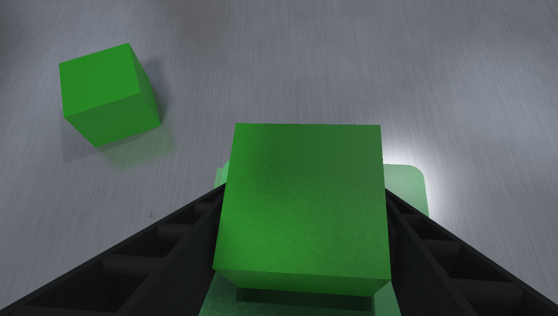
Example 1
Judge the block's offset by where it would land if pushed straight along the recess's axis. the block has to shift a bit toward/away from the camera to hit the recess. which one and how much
toward, 2 mm
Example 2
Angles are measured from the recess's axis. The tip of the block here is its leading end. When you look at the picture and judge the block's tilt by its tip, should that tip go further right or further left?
The tip should go further left.
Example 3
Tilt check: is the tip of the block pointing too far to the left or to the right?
right
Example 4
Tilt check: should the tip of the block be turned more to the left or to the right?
left
